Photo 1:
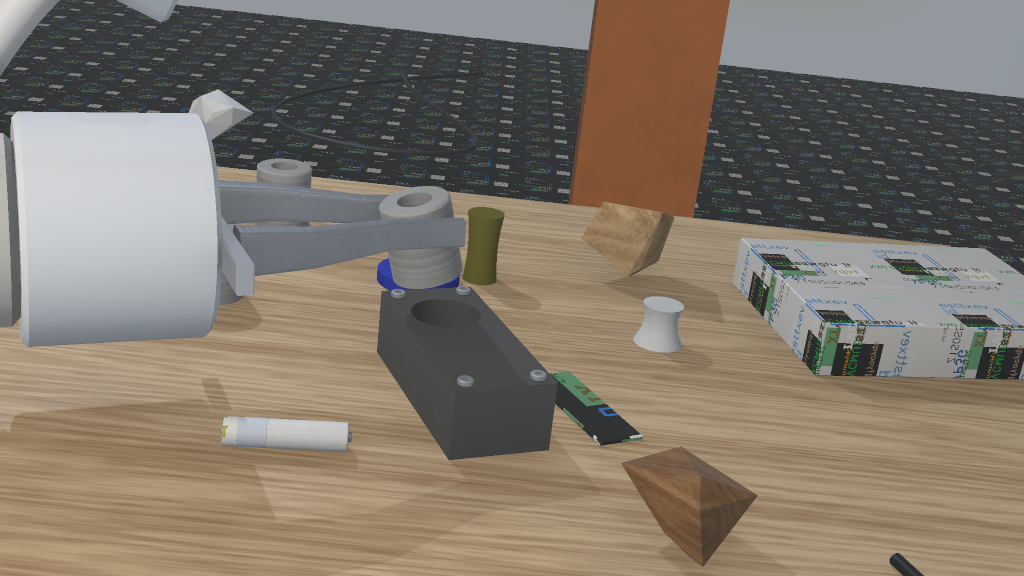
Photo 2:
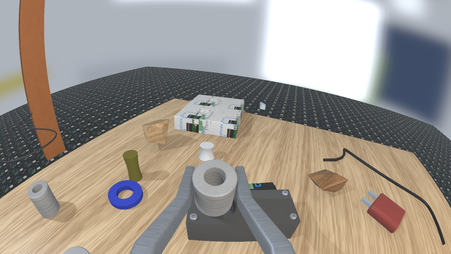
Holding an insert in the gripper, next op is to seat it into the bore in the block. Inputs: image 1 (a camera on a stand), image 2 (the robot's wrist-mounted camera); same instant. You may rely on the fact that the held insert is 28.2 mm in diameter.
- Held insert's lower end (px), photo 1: (427, 272)
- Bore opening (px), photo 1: (446, 313)
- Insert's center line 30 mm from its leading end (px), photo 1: (415, 203)
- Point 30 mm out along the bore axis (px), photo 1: (452, 243)
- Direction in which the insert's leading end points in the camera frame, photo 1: [0.14, 0.88, 0.45]
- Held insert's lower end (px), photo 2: (213, 199)
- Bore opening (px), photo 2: (219, 205)
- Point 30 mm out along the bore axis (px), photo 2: (221, 179)
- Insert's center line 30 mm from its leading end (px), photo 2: (214, 177)
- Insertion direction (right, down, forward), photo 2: [-0.06, 0.90, 0.43]
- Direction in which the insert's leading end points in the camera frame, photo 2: [-0.06, 0.76, 0.65]
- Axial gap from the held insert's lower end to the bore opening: 0.0159 m
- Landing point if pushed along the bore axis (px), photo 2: (213, 212)
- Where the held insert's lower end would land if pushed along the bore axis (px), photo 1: (424, 309)
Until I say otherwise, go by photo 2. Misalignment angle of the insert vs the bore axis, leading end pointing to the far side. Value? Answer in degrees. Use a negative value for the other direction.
+15
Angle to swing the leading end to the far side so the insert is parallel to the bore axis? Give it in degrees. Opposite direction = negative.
-15
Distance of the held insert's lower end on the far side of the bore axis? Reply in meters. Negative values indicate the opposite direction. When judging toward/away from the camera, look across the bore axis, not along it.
-0.0077
